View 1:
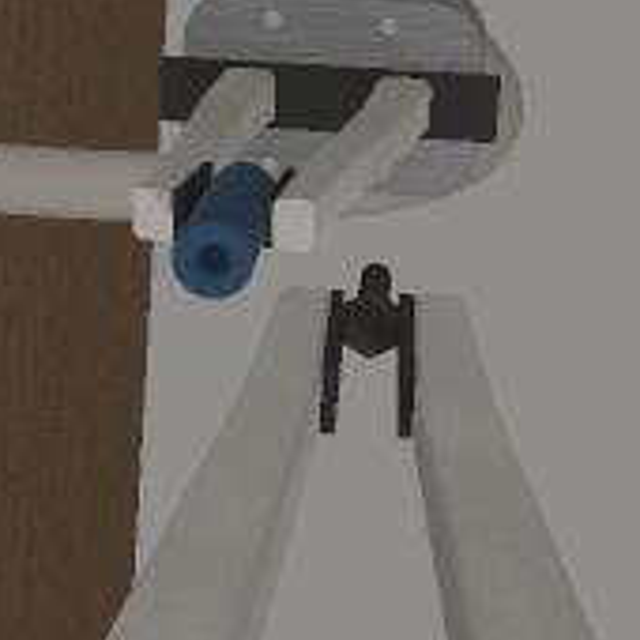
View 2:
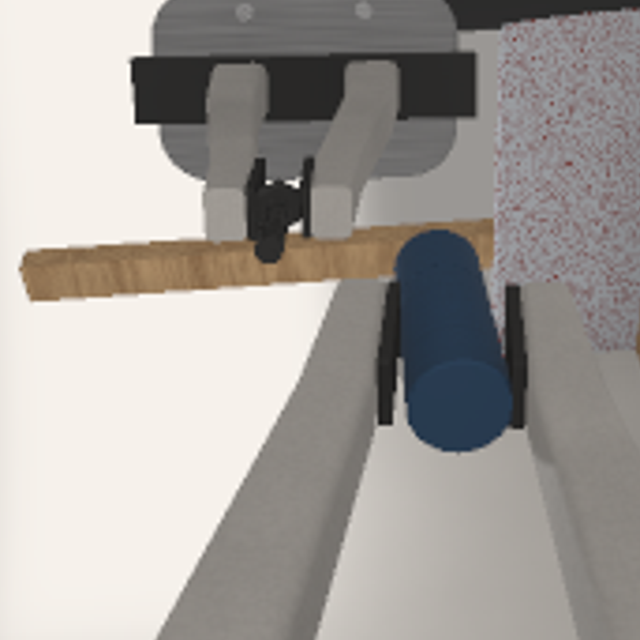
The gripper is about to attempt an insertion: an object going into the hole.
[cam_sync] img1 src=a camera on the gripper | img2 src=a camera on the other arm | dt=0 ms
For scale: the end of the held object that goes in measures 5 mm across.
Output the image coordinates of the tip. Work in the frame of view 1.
(376, 276)

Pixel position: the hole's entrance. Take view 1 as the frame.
(211, 261)

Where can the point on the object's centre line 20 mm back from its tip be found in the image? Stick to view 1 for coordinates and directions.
(370, 327)

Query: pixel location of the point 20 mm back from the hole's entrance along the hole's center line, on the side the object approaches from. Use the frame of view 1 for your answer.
(189, 308)

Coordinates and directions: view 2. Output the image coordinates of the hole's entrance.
(436, 267)

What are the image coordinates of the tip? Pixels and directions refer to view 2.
(268, 251)

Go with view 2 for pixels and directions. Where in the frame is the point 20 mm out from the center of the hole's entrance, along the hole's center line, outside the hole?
(428, 217)

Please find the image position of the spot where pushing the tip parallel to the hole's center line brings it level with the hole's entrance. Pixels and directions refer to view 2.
(265, 266)

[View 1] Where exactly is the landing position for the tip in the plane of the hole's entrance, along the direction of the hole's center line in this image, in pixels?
(376, 264)

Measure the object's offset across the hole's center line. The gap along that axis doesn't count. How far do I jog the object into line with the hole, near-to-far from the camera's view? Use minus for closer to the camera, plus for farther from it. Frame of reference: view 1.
+6.9 mm

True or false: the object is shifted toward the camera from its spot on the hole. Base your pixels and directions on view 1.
True
